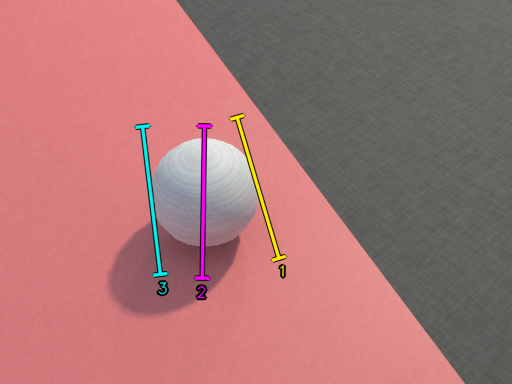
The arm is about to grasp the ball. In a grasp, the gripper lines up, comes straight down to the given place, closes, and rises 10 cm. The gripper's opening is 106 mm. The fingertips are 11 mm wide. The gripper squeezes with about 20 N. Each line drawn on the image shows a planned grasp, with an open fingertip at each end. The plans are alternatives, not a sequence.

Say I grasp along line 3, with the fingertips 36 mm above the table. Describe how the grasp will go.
It slips out as the fingers close.

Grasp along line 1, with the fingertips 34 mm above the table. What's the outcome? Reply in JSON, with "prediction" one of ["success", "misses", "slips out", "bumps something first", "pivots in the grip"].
{"prediction": "slips out"}

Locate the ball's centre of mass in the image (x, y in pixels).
[205, 192]
